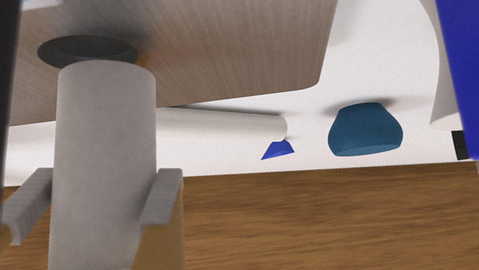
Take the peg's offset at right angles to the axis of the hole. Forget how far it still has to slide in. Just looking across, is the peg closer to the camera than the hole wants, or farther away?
farther away
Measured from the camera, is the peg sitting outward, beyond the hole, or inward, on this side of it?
Outward
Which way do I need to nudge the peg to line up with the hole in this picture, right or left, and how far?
Left, 5 mm
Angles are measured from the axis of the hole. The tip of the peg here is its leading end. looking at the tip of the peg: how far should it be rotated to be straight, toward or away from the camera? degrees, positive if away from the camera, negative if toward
-2.8°
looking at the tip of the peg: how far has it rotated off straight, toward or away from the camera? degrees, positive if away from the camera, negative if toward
+2.8°
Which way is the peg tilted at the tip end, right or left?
Right
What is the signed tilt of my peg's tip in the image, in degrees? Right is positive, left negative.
2.7°
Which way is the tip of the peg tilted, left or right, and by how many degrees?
Right, 2.7 degrees
